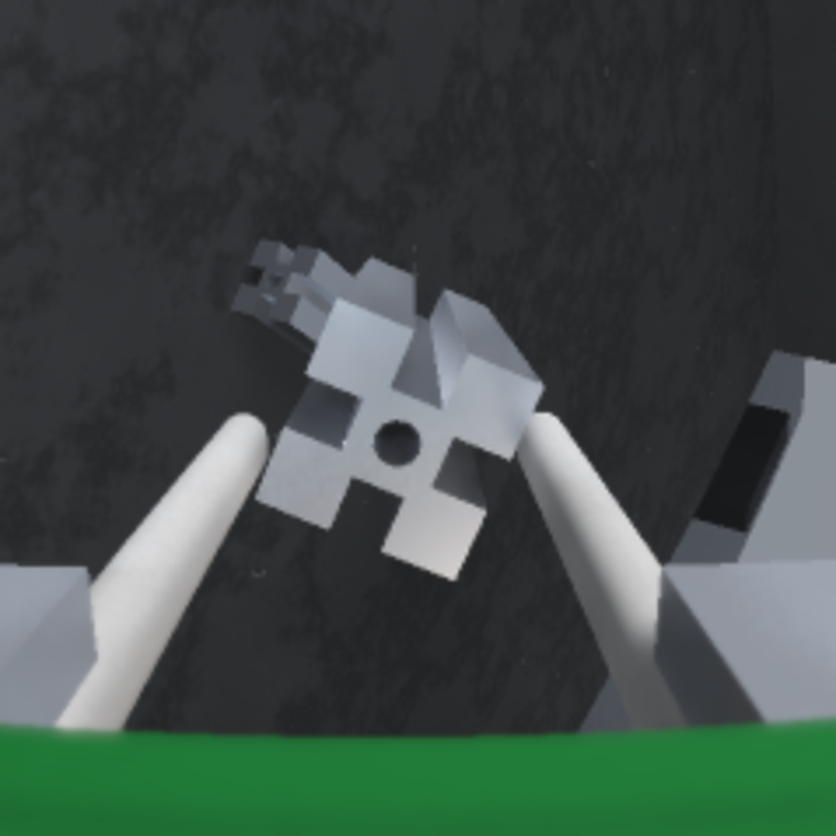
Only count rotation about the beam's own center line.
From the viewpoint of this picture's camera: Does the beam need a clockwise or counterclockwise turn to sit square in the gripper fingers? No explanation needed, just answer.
counterclockwise
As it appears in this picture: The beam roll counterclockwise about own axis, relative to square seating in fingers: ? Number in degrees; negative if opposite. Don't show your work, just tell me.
-23.5
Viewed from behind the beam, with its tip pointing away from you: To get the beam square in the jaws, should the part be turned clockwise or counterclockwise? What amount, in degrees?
counterclockwise, 23.5°
